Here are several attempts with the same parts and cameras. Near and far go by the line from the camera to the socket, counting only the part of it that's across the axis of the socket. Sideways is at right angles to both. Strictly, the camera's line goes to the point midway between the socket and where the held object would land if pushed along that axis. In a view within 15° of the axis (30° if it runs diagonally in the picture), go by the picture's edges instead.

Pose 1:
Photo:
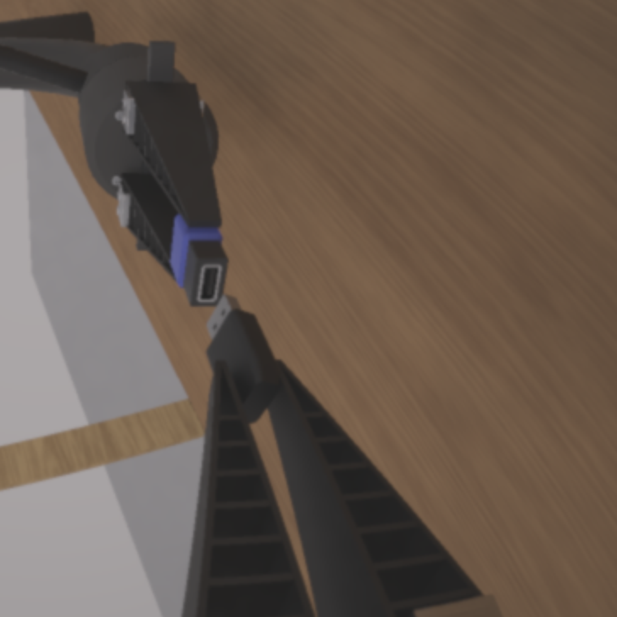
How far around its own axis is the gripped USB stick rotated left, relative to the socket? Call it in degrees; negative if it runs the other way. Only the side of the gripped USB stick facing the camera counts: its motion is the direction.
-20
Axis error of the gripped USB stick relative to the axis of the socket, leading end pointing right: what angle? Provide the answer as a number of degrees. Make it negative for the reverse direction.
0
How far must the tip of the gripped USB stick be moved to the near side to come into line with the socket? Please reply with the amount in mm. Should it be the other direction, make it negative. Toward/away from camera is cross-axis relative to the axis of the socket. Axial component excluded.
-2
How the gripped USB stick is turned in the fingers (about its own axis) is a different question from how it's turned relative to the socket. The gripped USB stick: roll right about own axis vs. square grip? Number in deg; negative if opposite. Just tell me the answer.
20
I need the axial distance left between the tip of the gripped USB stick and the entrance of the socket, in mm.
19 mm

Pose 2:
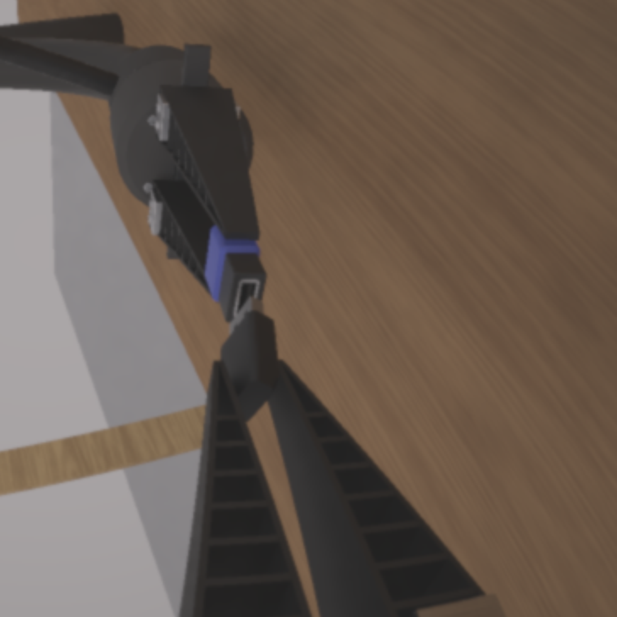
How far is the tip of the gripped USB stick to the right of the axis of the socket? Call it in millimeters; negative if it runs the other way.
-2
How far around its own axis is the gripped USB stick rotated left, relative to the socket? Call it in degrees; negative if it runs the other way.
-24
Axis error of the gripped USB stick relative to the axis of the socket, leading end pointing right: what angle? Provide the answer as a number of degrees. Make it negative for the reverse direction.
10
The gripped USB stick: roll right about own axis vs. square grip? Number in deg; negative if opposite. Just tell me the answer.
24
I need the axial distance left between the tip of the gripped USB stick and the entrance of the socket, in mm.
8 mm

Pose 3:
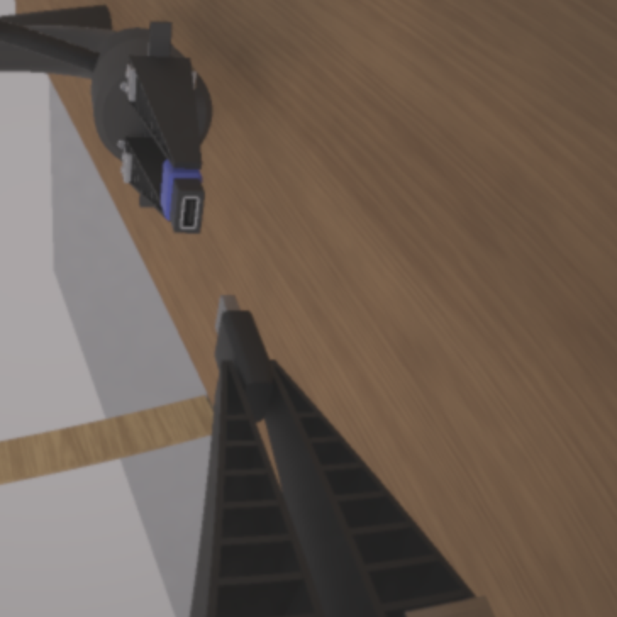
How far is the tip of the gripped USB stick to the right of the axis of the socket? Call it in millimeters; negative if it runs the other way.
0
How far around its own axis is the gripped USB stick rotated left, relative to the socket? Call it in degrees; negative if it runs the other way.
0
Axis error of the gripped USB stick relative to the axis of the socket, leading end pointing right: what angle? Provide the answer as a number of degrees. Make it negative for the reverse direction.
0
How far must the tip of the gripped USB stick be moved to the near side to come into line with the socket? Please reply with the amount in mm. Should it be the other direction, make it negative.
0
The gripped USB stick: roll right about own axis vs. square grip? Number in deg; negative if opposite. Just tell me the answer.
0
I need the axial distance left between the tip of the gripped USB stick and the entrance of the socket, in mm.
68 mm
